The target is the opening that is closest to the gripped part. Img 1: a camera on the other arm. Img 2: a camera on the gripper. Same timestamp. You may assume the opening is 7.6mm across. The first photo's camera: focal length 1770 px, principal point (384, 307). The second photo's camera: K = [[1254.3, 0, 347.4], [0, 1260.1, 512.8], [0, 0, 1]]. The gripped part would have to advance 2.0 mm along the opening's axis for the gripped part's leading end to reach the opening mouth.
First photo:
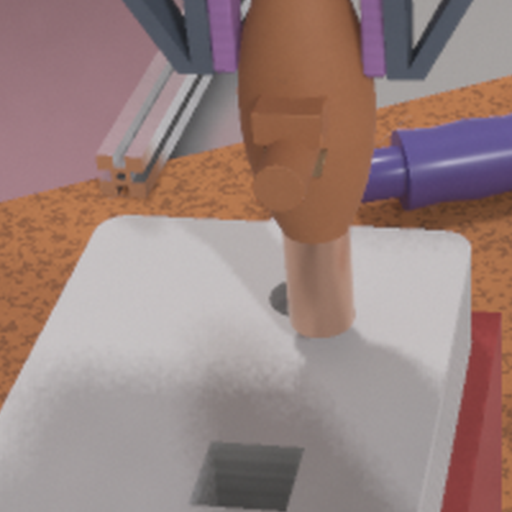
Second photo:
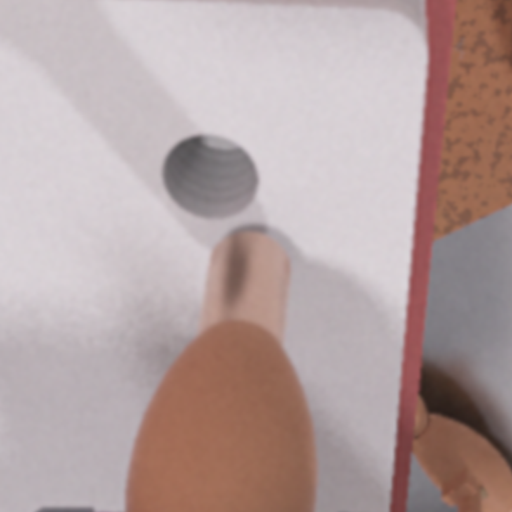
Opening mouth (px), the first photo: (305, 296)
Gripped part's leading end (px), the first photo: (322, 319)
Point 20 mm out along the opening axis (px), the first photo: (292, 128)
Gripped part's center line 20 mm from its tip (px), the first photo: (310, 146)
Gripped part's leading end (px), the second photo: (250, 264)
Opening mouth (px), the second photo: (210, 177)
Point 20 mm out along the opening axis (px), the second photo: (181, 342)
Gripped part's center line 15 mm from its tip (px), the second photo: (234, 388)
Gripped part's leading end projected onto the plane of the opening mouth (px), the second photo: (252, 250)
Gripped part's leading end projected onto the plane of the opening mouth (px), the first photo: (323, 335)
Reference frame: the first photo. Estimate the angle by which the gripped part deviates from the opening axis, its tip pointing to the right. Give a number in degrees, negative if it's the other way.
0
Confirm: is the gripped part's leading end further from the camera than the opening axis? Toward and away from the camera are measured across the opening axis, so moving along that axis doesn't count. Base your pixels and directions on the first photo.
No
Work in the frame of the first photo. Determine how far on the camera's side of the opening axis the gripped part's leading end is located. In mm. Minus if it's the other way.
7.1
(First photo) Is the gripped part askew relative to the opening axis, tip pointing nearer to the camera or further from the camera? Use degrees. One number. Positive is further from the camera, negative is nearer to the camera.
0
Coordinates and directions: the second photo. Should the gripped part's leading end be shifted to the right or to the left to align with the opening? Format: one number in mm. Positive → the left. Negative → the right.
4.1
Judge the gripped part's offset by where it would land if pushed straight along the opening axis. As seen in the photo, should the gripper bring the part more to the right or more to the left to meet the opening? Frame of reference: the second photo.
It should bring it more to the left.
